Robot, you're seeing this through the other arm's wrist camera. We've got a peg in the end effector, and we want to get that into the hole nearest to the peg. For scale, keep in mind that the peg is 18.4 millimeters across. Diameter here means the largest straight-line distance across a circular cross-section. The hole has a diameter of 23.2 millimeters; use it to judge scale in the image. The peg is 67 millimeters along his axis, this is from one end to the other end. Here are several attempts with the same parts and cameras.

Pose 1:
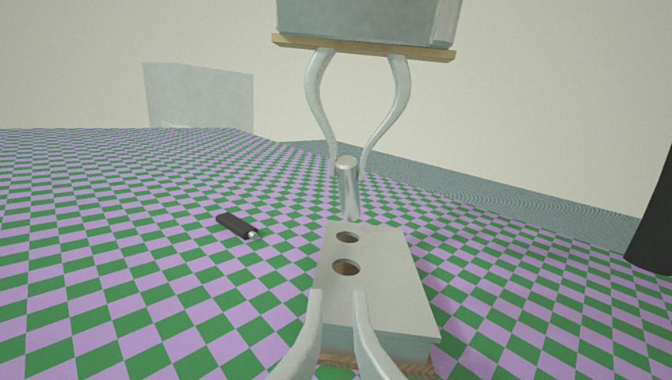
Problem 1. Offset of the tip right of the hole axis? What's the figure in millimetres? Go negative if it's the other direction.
0.8
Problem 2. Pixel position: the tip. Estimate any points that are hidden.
(351, 215)
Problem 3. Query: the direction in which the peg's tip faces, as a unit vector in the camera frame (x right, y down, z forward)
[0.10, 0.73, 0.67]

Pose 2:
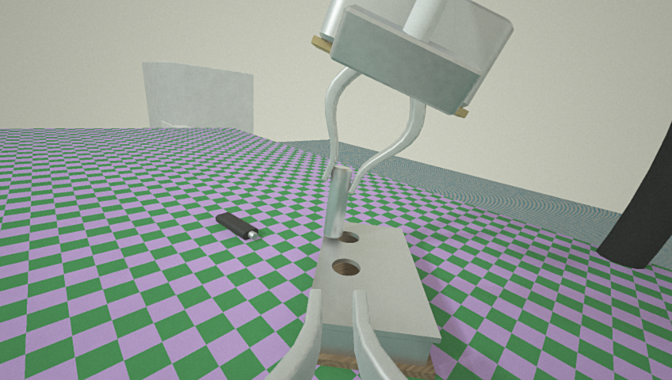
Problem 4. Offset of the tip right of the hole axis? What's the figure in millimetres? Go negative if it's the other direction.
-14.6
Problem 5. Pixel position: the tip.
(332, 235)
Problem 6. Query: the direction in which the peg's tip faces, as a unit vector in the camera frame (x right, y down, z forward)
[-0.14, 0.96, 0.25]

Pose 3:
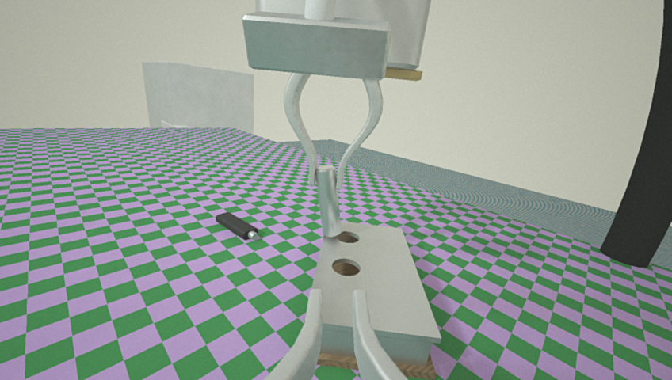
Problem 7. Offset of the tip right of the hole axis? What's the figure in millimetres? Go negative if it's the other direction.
-15.3
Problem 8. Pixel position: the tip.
(332, 233)
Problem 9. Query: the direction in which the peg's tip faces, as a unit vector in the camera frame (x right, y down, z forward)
[0.09, 0.95, 0.31]

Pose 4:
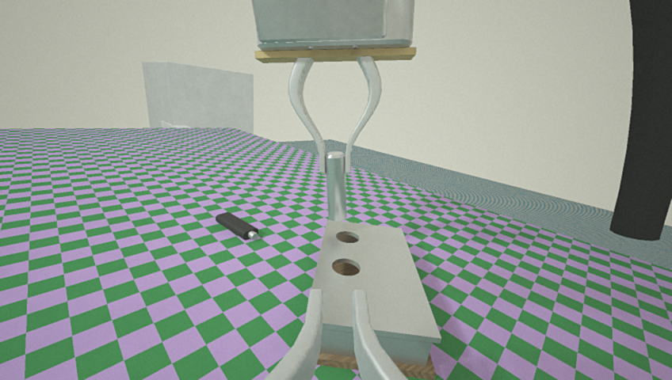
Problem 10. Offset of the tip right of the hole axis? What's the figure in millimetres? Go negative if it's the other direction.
-12.2
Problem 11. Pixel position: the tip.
(337, 218)
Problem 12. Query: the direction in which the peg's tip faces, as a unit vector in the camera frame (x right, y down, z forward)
[0.03, 0.92, 0.38]

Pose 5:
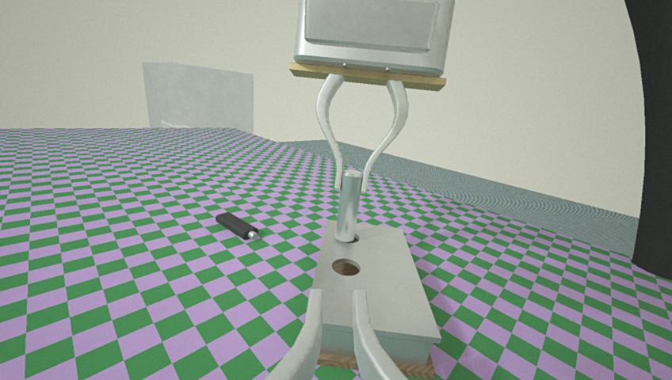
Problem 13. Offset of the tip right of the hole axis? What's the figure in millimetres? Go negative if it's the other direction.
-2.8
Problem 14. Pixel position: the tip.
(344, 238)
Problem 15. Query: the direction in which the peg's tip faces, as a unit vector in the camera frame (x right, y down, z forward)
[-0.10, 0.94, 0.33]

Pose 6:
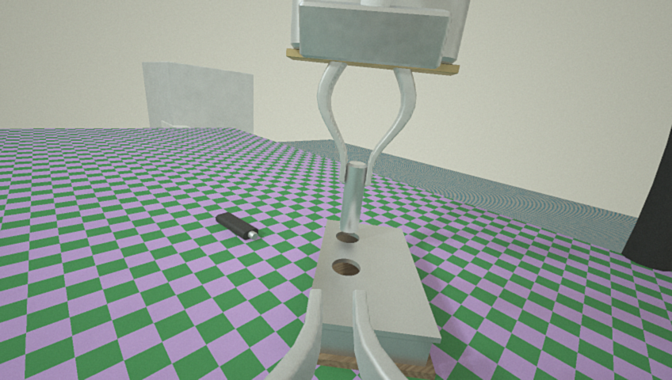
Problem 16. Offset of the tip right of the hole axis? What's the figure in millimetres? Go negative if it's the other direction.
0.0
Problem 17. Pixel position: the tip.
(348, 230)
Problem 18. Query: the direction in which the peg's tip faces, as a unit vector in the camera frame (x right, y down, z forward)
[-0.10, 0.94, 0.33]

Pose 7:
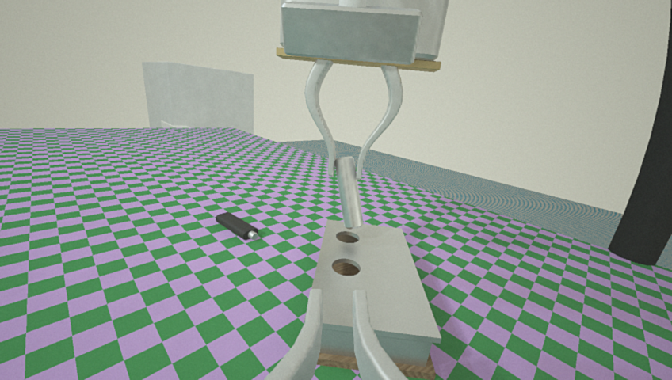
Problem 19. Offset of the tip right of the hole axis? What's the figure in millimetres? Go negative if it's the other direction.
4.9
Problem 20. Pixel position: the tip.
(354, 227)
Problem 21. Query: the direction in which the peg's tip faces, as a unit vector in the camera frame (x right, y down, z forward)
[0.15, 0.99, 0.06]
